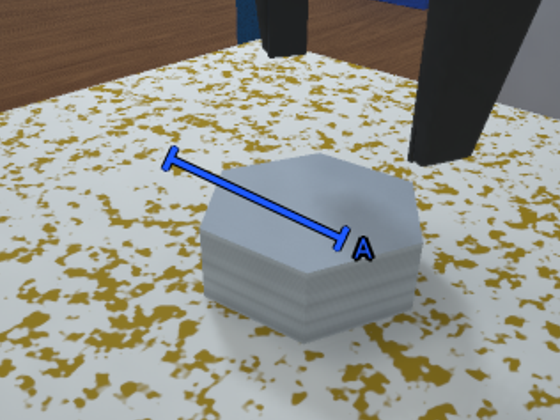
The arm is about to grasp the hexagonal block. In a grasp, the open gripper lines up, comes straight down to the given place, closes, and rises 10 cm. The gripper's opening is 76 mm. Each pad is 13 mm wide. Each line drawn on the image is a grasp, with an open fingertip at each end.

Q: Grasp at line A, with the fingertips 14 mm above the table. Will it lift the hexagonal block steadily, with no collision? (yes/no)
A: no
